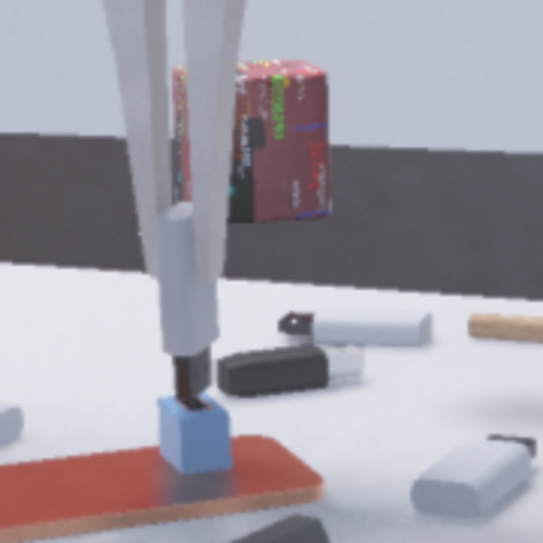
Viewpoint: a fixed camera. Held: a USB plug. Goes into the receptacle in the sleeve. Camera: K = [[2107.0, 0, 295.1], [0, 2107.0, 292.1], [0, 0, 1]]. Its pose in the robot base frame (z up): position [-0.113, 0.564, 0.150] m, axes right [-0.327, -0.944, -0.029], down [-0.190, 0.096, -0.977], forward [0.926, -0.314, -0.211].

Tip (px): [194, 392]
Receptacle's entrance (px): [192, 403]
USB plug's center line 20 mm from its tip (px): [189, 313]
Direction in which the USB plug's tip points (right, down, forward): [0.04, 0.96, 0.29]
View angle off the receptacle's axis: 75°
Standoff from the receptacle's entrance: 3.0 mm
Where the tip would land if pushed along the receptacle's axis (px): [194, 405]
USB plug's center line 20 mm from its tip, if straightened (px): [190, 311]
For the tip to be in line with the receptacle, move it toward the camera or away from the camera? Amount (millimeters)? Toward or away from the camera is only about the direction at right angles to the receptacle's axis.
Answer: Can't tell exactly from this view: probably between 7.0 mm toward and 5.0 mm away. I'd look again from closer, or from another side.
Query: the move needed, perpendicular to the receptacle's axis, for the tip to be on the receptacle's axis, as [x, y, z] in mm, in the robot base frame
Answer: [1.4, 0.0, 0.0]
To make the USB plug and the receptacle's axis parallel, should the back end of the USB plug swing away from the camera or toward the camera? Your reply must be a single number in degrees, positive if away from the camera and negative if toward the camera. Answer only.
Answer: 5
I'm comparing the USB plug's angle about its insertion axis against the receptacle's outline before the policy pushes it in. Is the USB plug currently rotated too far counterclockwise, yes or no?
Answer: No.
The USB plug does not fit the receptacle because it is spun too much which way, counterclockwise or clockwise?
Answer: clockwise
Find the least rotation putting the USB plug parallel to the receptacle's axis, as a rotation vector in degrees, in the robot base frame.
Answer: [2, 4, 0]
